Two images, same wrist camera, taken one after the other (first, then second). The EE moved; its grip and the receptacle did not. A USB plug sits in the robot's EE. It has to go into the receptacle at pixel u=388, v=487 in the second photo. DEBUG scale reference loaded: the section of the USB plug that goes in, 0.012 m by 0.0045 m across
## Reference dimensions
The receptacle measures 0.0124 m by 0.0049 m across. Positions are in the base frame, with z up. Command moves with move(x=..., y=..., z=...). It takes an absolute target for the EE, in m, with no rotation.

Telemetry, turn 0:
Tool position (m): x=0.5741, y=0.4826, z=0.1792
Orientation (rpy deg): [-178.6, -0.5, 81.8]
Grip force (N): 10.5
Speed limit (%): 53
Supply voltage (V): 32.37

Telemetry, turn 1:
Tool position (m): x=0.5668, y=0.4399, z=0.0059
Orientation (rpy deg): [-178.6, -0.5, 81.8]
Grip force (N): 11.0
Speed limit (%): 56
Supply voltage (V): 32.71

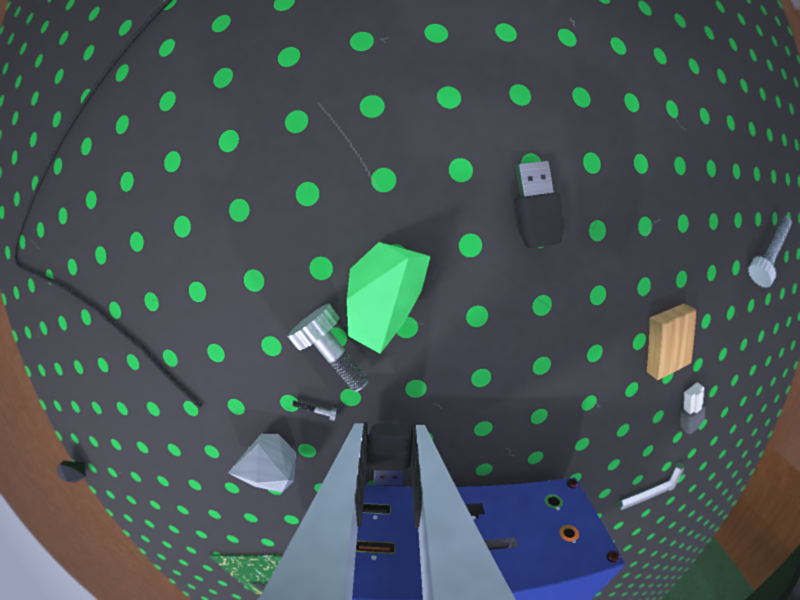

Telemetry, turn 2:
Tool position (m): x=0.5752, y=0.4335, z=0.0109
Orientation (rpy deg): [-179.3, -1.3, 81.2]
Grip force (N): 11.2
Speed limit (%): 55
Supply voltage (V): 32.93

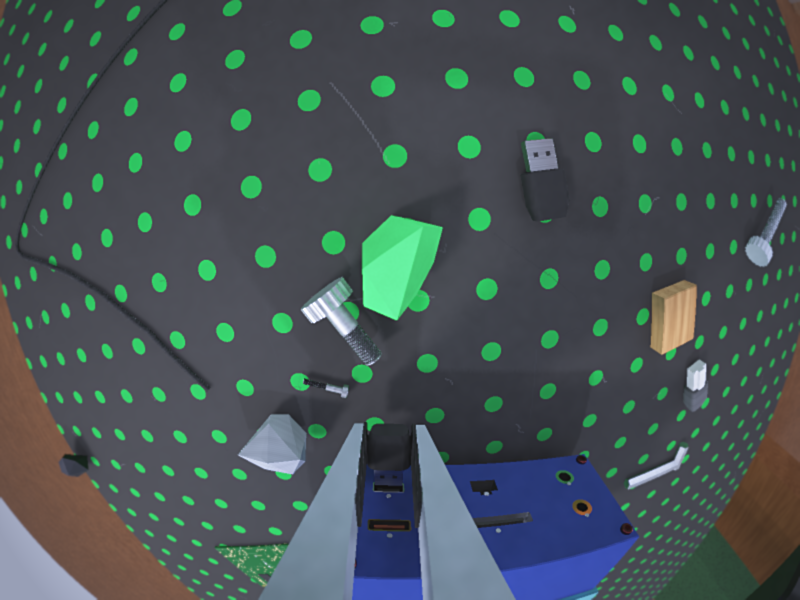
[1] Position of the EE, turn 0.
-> x=0.5741, y=0.4826, z=0.1792
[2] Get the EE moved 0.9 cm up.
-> move(x=0.5752, y=0.4335, z=0.0199)
